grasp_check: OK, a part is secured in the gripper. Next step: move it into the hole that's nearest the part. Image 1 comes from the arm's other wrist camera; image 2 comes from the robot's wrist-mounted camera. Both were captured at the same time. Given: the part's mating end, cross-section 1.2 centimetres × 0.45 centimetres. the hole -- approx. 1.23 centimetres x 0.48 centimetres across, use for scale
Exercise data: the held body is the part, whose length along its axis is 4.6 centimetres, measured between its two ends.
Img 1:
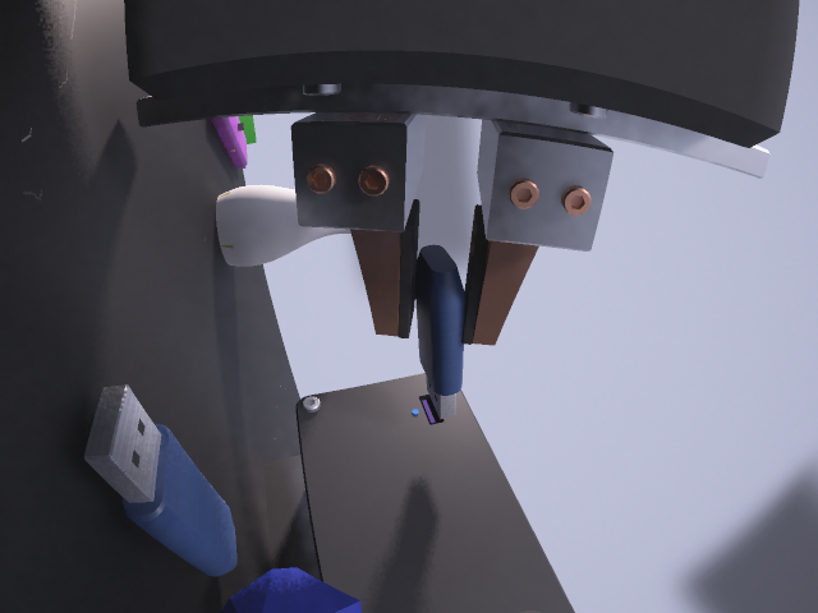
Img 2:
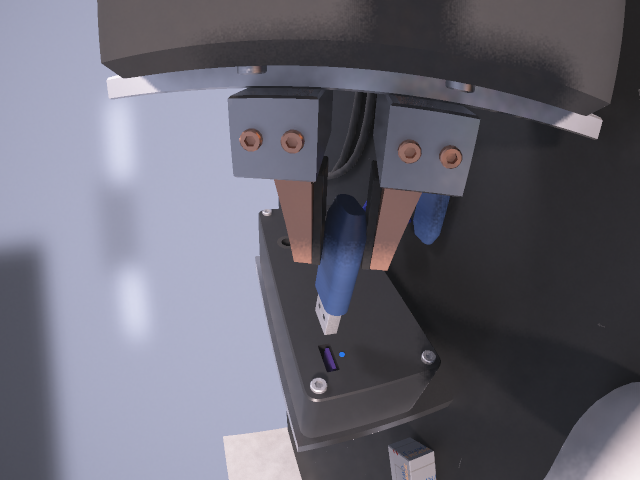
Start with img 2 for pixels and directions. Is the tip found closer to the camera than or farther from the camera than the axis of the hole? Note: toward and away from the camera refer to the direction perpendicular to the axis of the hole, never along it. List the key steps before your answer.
Img 2: tip at (325, 321), hole at (328, 357)
Img 1: tip at (440, 402), hole at (431, 408)
Let g be the gap along the axis, d the offset away from img 2's camera, and s the offset to the right in img 2
s ≈ -3.0 mm
In img 2 it looks 12.4 mm out along the axis: 0.56 g + 0.83 d + 0.02 s = 12.4
In img 1 it looks 2.0 mm out along the axis: 0.64 g - 0.77 d + 0.05 s = 2.0
Solving: g = 11.8 mm, d = 7.0 mm
So: Farther
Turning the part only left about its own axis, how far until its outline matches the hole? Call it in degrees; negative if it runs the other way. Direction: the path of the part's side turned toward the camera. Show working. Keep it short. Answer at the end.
Across its tip, its midline runs from (319, 322) to (331, 320)
Matched to the hole, that would run from (319, 322) to (331, 320)
So it's rolled about 0°
So: 0
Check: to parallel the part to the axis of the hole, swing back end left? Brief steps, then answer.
Tip at (325, 321)
30 mm back along its center line: (340, 253)
If it were straight, that would be at (334, 253)
The difference has a component of 5.4 px right
At about 3.45 px/mm, that's 5.4 / 3.45 = 1.6 mm
Its back end leans asin(1.6 / 30) = 3° that way, so its tip points left
So: Yes
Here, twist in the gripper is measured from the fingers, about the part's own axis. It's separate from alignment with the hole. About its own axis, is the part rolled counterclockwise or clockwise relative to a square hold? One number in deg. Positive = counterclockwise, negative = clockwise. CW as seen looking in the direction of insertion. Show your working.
Across its tip, its midline runs from (319, 322) to (331, 320)
Square in the fingers, that would run from (319, 320) to (331, 322)
So it's rolled about 23° counterclockwise
So: 23
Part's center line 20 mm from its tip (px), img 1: (439, 350)
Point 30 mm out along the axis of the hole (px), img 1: (434, 336)
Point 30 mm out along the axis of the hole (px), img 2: (338, 300)
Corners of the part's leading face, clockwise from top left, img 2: (314, 310), (326, 308), (336, 333), (324, 335)
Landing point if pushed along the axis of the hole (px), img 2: (322, 341)
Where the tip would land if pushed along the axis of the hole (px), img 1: (438, 427)
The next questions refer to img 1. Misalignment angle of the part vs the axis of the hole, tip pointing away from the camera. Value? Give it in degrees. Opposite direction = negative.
1
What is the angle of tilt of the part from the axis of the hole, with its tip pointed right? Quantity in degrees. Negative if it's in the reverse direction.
3
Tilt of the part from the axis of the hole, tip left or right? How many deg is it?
3° right
